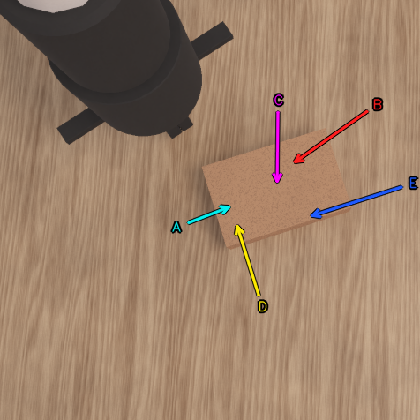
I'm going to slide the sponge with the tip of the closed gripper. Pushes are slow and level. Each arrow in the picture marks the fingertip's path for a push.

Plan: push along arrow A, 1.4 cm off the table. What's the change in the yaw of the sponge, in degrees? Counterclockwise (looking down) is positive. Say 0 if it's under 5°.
0
